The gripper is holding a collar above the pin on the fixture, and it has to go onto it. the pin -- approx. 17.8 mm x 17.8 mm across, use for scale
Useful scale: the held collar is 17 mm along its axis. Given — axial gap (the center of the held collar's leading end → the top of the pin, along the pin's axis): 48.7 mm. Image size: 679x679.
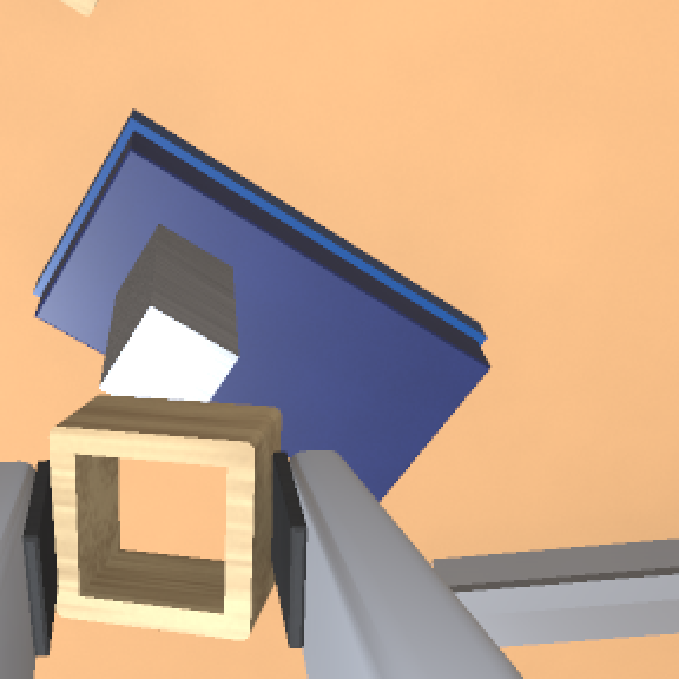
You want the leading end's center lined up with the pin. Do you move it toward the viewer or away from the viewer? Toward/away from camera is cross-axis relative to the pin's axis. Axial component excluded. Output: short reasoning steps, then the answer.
Leading end at (185, 491), pin at (168, 372)
Gap along the axis ≈ 48.7 mm
Pushed straight on, it lands at (188, 348)
Its miss has a component of 24.8 px toward the viewer
Scale that way ≈ 5.33 px/mm
Offset = 24.8 / 5.33 = 4.7 mm
So: away

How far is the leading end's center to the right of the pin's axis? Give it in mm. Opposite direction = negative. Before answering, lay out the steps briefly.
Leading end at (185, 491), pin at (168, 372)
Gap along the axis ≈ 48.7 mm
Pushed straight on, it lands at (188, 348)
Its miss has a component of 19.4 px to the right
Scale that way ≈ 5.77 px/mm
Offset = 19.4 / 5.77 = 3.4 mm
So: 3.4

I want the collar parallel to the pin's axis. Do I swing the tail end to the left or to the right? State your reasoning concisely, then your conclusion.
Leading end at (185, 491)
10 mm back along its center line: (165, 516)
If it were straight, that would be at (184, 531)
The difference has a component of 20.3 px to the left
At about 7.8 px/mm, that's 20.3 / 7.8 = 2.6 mm
Its tail end leans asin(2.6 / 10) = 15° that way, so its leading end points to the right
So: right

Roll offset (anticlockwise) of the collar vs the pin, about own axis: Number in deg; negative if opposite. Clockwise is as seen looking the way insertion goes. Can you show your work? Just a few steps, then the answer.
Across its leading end, its midline runs from (96, 483) to (279, 500)
Matched to the pin, that would run from (109, 436) to (262, 547)
So it's rolled about 33° anticlockwise
So: 33

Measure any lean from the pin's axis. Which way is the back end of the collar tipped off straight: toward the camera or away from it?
The back end is tipped toward the camera.

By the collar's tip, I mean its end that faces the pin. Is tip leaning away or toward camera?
away

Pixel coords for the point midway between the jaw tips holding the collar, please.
(163, 511)

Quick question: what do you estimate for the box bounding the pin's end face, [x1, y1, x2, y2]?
[99, 306, 239, 435]

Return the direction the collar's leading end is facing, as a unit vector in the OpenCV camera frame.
[0.29, -0.34, 0.89]

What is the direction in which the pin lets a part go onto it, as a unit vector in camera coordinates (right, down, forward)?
[0.04, -0.53, 0.85]

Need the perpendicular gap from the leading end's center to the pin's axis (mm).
5.7 mm
